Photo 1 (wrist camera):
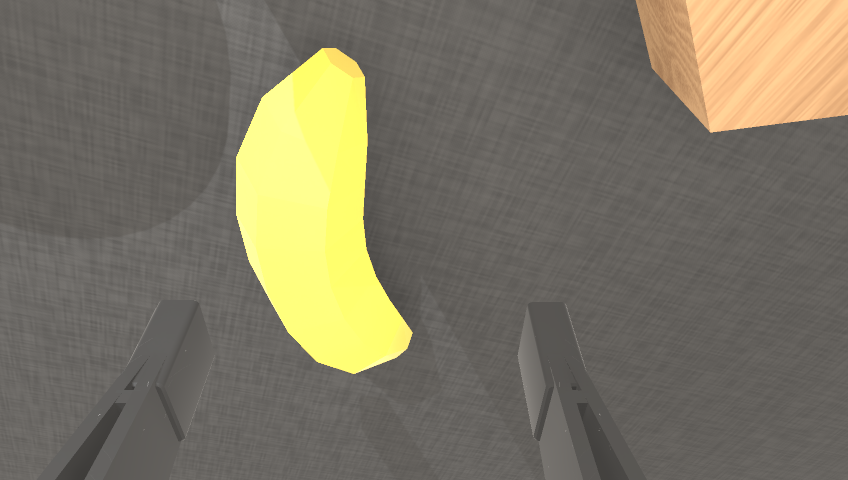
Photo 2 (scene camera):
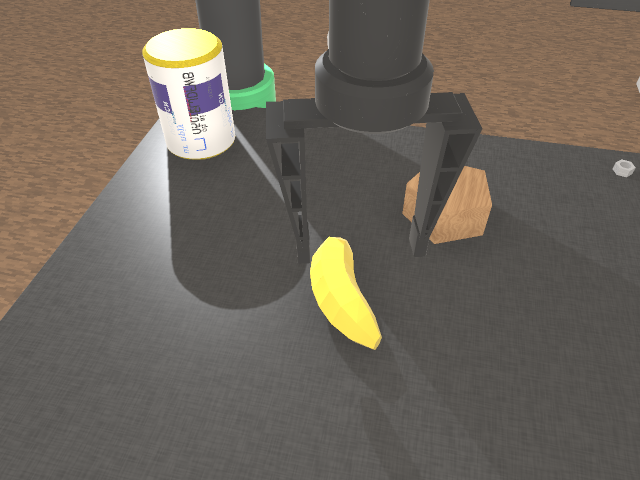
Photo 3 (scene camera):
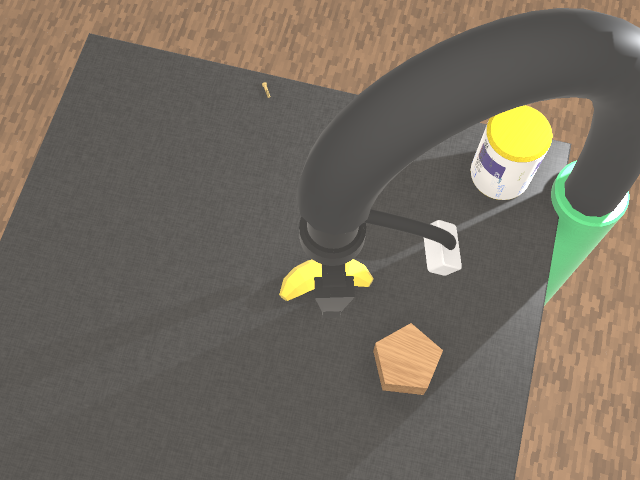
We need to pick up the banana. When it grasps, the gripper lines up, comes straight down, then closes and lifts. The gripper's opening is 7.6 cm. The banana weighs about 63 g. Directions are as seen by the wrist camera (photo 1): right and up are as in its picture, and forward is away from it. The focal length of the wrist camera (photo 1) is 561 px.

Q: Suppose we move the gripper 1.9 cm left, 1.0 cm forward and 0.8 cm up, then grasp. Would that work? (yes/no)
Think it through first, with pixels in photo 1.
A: Open fingertips: (149, 293) and (443, 295)
Their height above the table: 3.6 cm
Way in: clear.
Between the pads: nothing. They close 0.6 cm short of it.
Answer: no

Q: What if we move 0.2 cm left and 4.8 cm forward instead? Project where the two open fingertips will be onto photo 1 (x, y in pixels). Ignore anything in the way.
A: (257, 305) and (489, 306)

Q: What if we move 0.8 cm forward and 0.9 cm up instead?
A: (220, 290) and (516, 292)

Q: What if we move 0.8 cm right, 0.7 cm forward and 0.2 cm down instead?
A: (248, 333) and (546, 334)
